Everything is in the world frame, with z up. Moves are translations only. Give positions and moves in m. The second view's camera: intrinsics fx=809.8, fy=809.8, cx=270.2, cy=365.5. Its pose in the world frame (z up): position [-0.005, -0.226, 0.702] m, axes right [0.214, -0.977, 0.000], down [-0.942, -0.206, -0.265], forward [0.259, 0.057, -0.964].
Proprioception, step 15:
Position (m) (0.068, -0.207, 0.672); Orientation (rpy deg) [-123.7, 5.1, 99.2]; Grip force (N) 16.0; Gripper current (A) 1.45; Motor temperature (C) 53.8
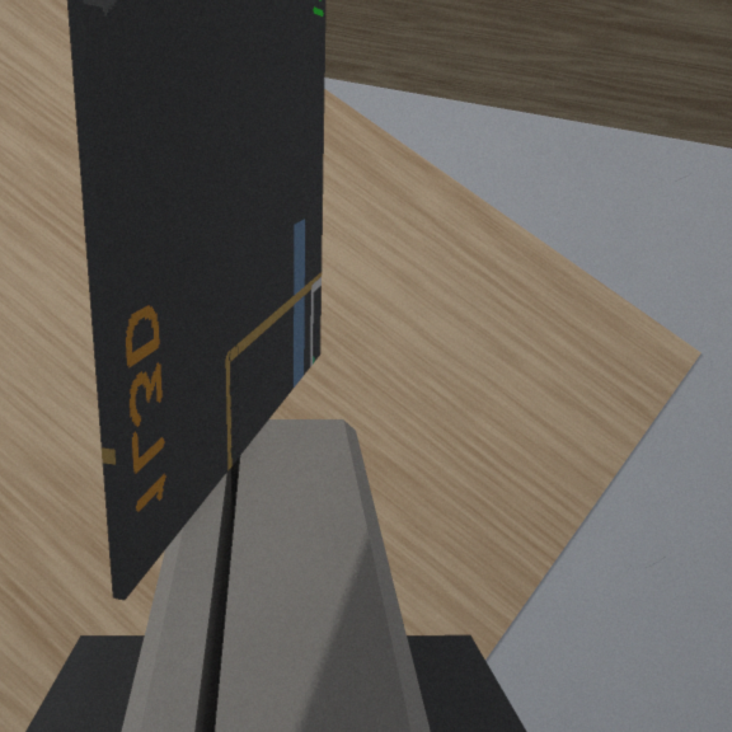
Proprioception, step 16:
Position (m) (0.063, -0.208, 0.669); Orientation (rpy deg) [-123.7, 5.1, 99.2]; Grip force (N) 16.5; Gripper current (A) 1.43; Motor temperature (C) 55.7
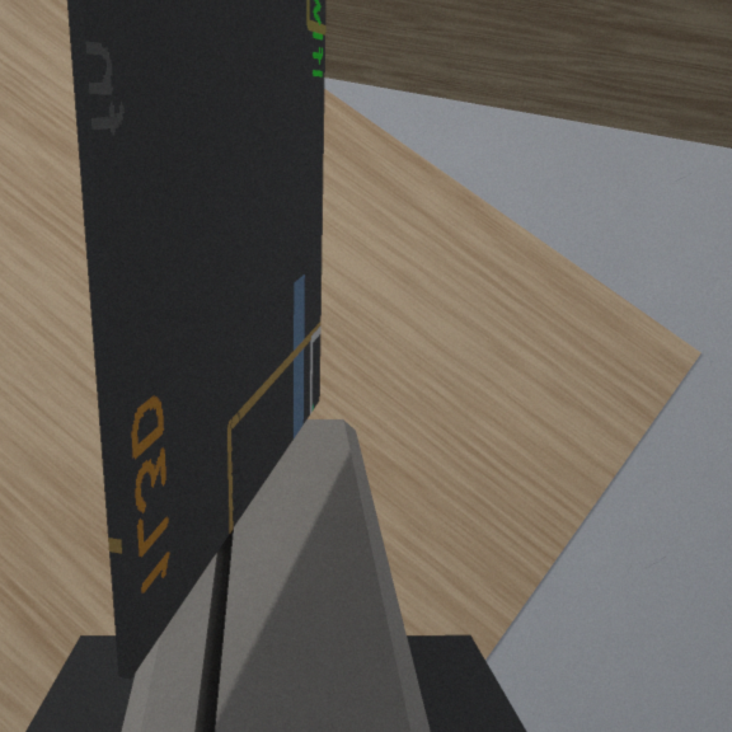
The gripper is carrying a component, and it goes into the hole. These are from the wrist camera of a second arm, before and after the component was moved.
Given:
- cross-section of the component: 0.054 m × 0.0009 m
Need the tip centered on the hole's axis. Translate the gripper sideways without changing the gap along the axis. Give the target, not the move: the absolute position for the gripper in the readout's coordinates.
(0.061, -0.206, 0.671)
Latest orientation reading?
[-123.7, 5.1, 99.2]
